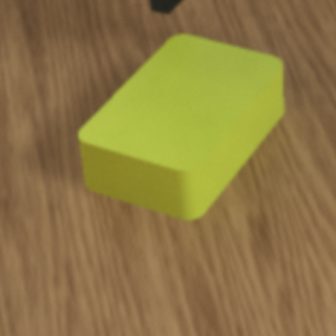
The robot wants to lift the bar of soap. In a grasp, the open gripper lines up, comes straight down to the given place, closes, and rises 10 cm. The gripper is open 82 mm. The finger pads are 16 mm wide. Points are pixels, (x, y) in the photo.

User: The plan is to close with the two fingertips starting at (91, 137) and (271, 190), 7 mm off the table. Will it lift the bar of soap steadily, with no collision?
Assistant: Yes
